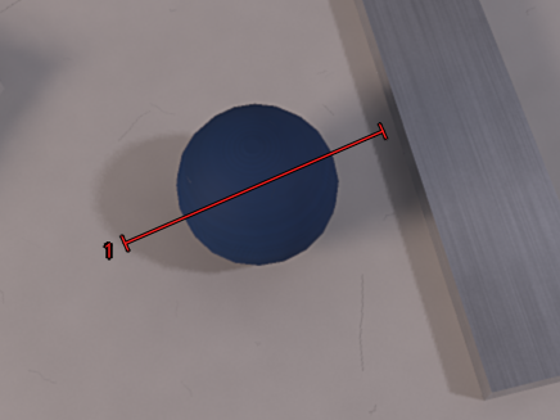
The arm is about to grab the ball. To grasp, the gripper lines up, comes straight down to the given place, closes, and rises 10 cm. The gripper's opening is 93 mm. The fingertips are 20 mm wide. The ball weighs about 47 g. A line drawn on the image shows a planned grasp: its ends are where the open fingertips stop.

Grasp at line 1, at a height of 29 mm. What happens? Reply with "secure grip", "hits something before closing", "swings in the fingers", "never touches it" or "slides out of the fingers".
secure grip
